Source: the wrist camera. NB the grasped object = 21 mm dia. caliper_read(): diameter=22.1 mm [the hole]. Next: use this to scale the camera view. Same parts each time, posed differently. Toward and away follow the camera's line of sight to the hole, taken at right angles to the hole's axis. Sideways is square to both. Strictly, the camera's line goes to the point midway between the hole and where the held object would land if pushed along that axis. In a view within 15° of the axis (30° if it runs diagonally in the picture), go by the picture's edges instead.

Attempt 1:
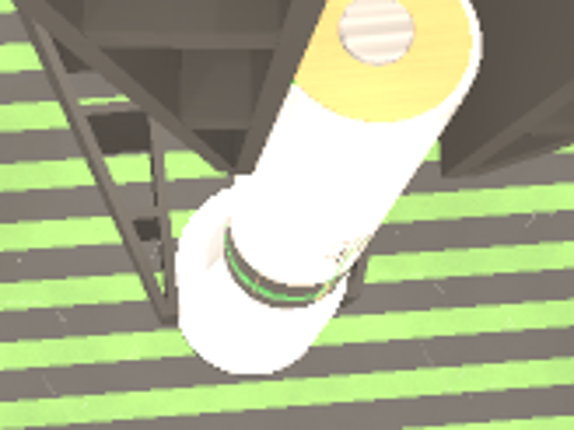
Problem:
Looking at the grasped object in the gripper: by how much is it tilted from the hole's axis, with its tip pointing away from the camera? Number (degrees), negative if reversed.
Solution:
0
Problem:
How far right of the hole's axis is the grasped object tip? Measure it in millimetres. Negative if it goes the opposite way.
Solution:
3.0
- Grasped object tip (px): (286, 248)
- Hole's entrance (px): (262, 262)
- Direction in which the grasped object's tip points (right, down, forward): [0.00, 0.31, 0.95]

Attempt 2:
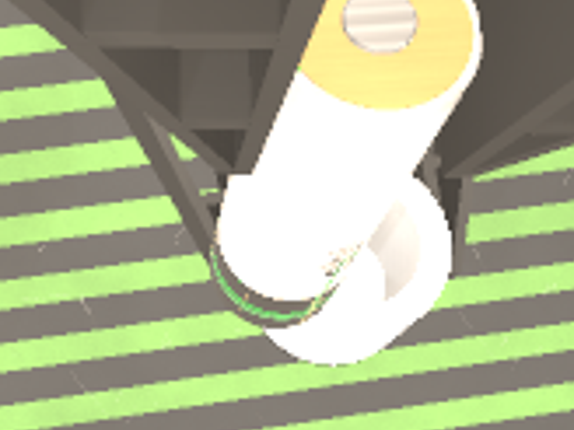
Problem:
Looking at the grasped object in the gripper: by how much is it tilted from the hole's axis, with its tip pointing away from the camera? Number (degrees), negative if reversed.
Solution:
-5
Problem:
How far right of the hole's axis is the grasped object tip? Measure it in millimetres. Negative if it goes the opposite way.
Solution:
-10.2
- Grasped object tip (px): (272, 268)
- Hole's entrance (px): (356, 243)
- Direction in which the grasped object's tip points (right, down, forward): [-0.04, 0.37, 0.93]

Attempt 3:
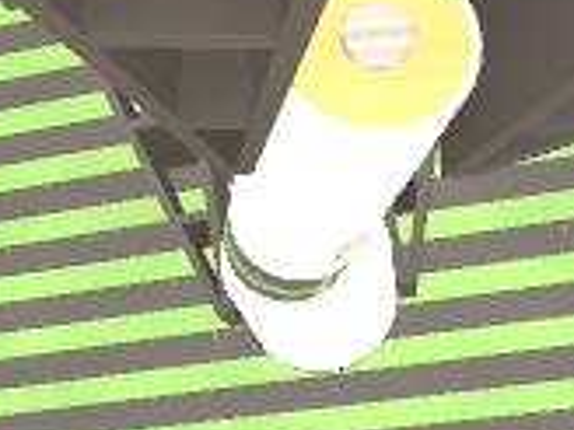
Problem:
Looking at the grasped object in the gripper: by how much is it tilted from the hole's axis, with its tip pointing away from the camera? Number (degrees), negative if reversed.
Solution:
8
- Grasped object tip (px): (286, 241)
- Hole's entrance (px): (303, 254)
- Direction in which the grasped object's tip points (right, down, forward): [0.00, 0.28, 0.96]

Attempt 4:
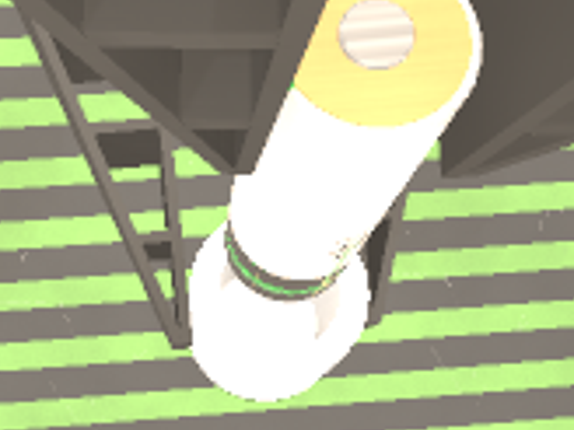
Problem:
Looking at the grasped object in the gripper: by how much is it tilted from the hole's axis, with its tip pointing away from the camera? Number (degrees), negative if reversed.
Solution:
0
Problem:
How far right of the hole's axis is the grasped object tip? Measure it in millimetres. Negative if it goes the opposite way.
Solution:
-2.5
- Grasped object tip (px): (286, 241)
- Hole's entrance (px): (279, 290)
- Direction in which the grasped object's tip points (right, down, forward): [0.00, 0.28, 0.96]
